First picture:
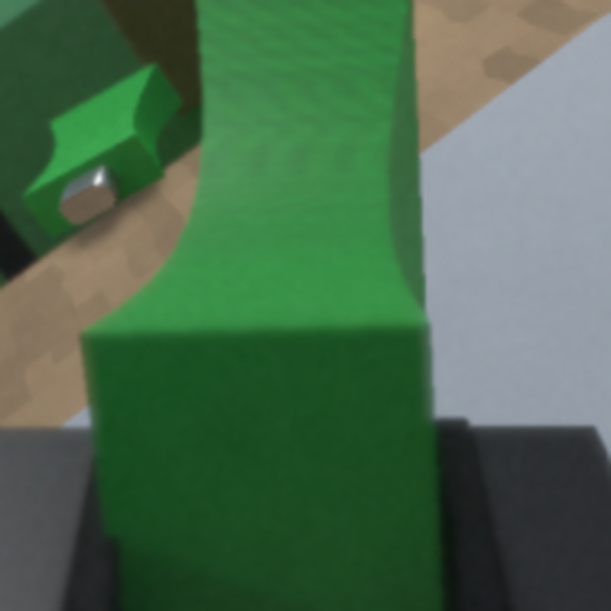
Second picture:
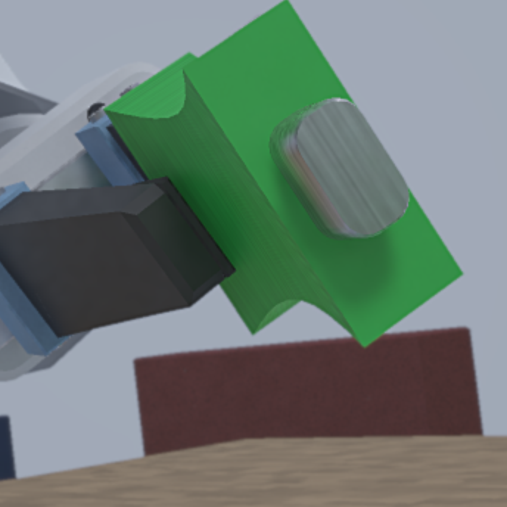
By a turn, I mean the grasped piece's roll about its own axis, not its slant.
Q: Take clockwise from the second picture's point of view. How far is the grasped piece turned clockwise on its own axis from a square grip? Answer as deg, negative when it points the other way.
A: 4
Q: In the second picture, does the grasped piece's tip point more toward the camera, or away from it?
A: toward
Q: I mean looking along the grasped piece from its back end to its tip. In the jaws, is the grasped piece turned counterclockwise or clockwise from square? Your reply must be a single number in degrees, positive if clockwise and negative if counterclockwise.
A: -4
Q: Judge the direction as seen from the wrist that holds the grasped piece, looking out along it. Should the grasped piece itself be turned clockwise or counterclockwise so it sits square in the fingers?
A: clockwise
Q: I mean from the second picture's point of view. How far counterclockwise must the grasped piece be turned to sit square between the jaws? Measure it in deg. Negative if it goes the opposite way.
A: 4
